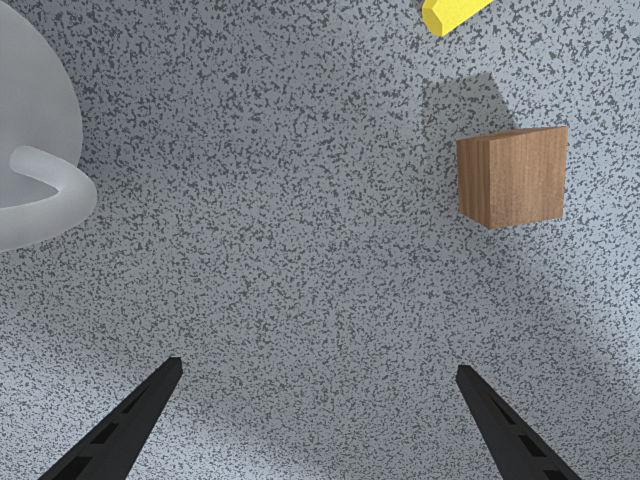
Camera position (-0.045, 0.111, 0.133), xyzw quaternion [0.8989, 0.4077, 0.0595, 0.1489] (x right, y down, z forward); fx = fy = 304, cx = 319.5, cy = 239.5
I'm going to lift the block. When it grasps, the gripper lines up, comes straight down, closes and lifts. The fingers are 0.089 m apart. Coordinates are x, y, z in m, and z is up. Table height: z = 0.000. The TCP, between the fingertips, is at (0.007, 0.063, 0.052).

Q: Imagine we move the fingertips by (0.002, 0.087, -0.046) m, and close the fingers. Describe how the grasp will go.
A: It's held firmly, and lifts cleanly.
